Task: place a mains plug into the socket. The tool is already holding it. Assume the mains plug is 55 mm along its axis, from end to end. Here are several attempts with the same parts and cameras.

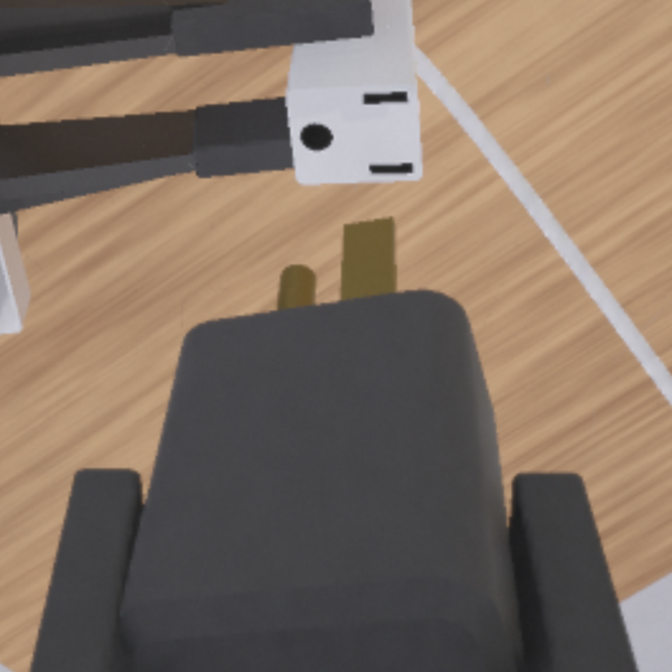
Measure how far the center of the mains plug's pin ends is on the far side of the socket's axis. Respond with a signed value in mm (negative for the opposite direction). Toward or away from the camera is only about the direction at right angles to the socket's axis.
+1.4

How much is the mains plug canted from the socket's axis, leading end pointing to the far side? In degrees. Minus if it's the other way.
0
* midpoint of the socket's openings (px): [354, 135]
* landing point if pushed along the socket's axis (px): [348, 142]

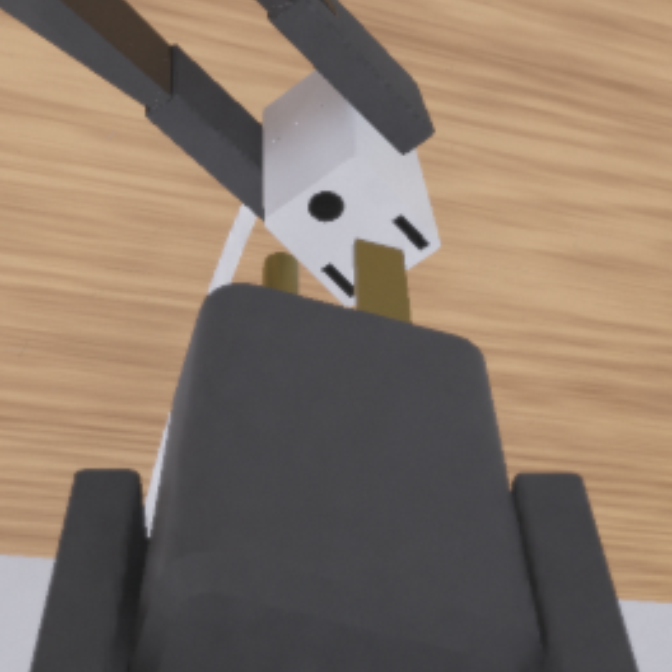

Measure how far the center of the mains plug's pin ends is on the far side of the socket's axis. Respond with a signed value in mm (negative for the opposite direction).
-2.7

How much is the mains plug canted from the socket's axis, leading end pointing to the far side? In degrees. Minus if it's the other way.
0
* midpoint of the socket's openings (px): [352, 233]
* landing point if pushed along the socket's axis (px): [319, 220]

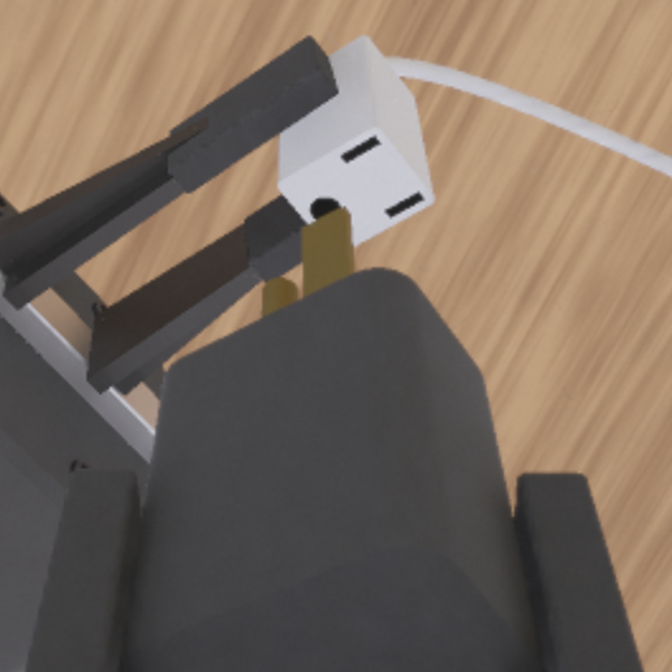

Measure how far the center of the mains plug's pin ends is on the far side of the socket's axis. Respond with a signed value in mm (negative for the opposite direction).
-11.2

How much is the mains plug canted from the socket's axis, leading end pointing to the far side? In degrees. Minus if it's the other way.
0
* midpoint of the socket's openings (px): [355, 192]
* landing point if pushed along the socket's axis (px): [315, 134]

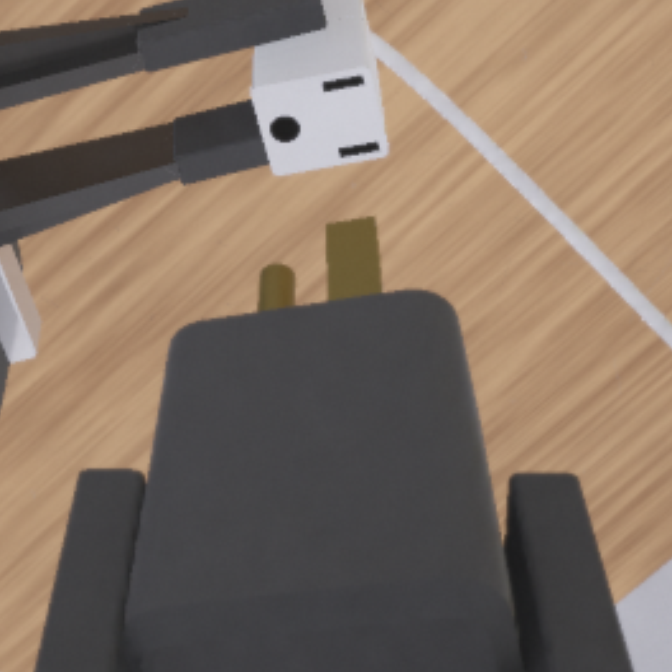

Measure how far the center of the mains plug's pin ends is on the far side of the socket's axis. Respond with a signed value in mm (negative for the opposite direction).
-2.1

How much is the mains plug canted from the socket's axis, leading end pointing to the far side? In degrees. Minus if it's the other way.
-1
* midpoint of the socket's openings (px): [320, 122]
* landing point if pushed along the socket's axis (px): [317, 111]

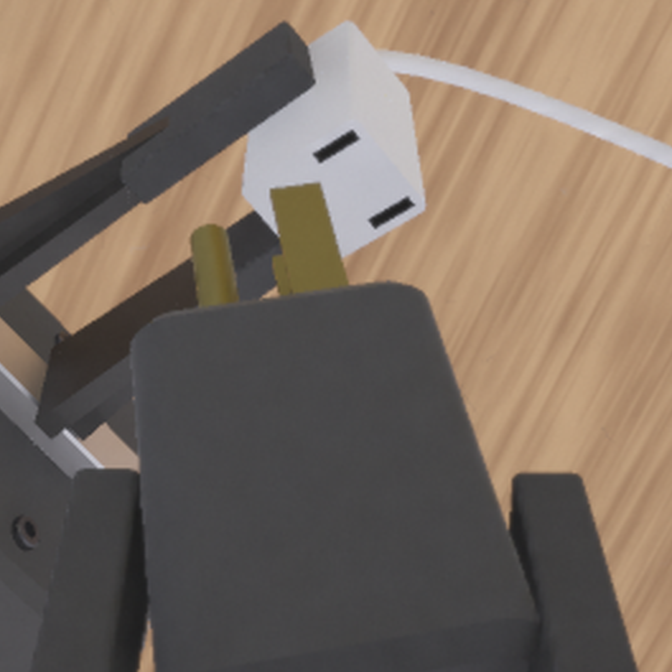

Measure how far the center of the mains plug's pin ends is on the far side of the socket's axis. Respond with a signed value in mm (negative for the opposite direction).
-3.1

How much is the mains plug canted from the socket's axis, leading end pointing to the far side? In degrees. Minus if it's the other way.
-14
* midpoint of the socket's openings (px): [333, 198]
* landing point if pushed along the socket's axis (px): [260, 174]

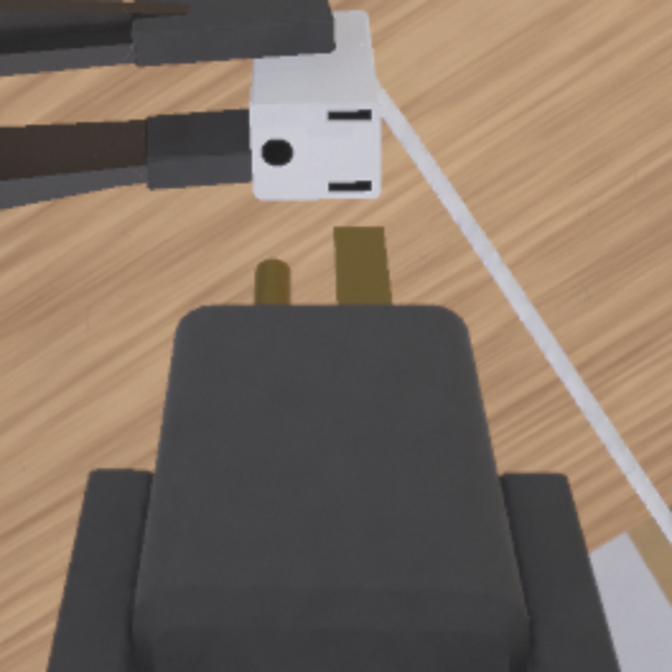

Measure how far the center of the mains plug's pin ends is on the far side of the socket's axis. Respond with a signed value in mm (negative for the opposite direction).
0.0

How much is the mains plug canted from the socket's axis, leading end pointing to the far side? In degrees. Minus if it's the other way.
0
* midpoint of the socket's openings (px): [315, 152]
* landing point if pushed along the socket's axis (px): [315, 152]

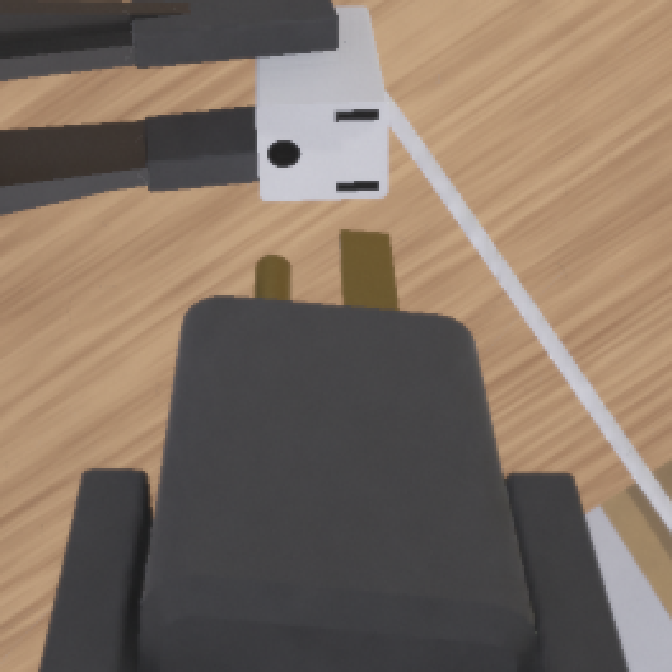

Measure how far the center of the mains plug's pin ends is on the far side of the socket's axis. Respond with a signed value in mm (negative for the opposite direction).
+0.7

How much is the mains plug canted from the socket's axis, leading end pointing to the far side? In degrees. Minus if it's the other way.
+1
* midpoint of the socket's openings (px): [323, 152]
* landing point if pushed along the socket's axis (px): [309, 157]

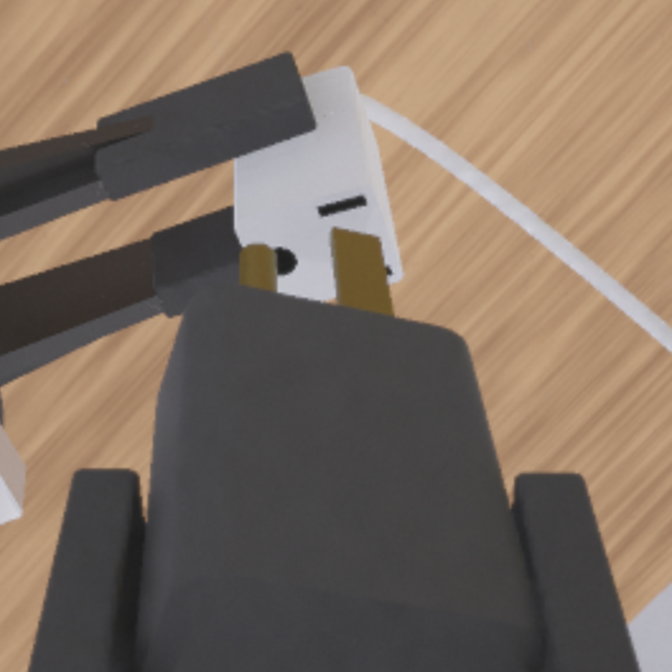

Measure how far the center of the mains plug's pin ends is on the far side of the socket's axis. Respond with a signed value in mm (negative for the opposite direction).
-4.8

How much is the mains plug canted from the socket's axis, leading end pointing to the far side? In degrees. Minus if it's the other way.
0
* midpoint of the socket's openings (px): [319, 251]
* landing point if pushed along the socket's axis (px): [298, 224]
